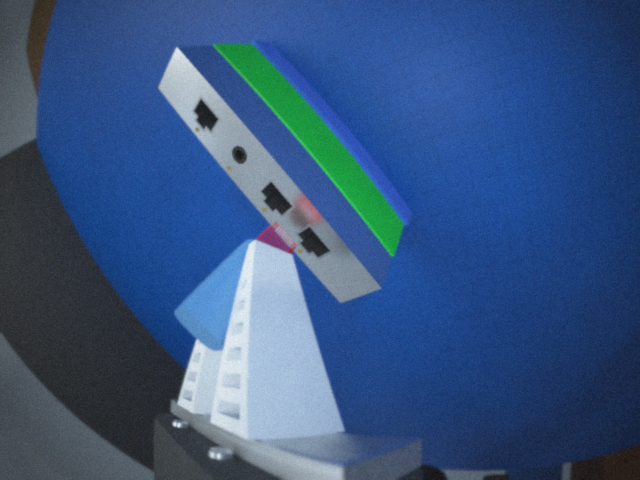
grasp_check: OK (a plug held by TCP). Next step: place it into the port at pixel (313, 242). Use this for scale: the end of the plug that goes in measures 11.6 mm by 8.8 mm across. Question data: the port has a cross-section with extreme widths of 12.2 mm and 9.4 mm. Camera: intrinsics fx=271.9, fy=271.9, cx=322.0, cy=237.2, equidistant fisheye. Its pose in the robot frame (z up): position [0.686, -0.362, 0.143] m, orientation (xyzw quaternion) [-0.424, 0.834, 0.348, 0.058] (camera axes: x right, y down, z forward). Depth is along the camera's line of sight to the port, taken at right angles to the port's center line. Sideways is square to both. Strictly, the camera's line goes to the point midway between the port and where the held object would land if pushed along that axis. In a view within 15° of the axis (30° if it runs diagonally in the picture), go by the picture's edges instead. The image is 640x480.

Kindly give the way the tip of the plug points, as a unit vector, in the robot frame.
[0.00, 0.01, -1.00]
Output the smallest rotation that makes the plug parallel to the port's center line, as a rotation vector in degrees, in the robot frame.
[0, 0, 0]
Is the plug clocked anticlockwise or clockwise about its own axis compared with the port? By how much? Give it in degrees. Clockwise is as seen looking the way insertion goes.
0 degrees
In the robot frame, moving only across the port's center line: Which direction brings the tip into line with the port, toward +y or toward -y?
-y
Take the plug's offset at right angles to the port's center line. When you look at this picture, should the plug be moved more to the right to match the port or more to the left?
right
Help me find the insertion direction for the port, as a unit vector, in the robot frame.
[0.00, 0.00, -1.00]
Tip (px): [282, 236]
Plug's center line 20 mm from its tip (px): [251, 270]
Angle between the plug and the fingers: 32 degrees
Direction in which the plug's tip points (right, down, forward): [0.38, -0.53, 0.76]
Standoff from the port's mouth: 7.3 mm
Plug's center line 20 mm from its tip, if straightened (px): [251, 270]
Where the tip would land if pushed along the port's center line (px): [291, 226]
